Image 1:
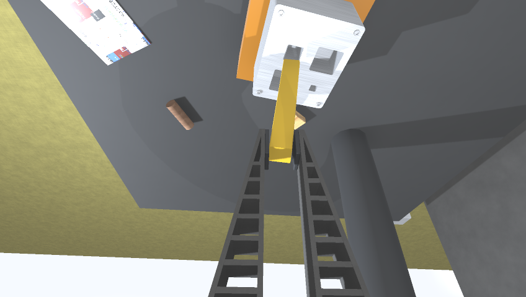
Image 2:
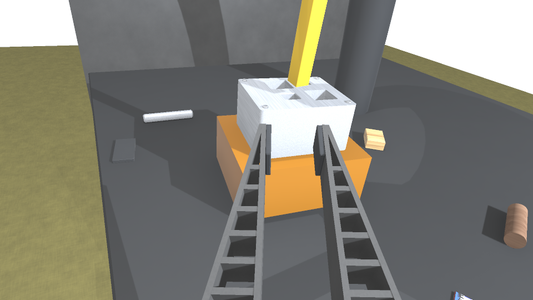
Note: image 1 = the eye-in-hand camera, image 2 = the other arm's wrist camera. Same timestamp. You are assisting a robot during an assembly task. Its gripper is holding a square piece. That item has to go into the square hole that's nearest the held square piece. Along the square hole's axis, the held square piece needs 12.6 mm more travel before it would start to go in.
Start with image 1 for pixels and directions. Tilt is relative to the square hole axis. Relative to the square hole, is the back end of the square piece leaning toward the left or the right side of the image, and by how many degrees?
Toward the left side, 7 degrees

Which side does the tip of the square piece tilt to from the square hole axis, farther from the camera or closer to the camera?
farther

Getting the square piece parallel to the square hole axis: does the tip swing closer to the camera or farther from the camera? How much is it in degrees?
3° closer

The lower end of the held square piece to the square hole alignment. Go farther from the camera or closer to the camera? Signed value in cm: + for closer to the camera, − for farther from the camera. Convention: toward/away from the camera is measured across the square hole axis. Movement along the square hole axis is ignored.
+0.36

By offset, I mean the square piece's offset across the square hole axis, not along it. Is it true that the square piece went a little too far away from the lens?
Yes

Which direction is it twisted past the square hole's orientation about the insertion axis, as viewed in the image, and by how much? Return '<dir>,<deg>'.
counterclockwise,13

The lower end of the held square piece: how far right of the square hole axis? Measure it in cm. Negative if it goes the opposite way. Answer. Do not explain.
-0.34

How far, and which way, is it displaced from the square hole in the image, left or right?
3.4 mm left
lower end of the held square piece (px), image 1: (291, 66)
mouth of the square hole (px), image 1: (293, 54)
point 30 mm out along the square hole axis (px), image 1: (296, 75)
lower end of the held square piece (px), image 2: (297, 82)
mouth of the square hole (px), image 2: (290, 96)
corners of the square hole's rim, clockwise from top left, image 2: (280, 93), (294, 92), (300, 98), (286, 99)
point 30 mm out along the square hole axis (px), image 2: (294, 61)
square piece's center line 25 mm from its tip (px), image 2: (303, 54)
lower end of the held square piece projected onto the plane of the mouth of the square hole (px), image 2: (296, 96)
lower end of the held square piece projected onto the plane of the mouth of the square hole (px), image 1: (290, 58)
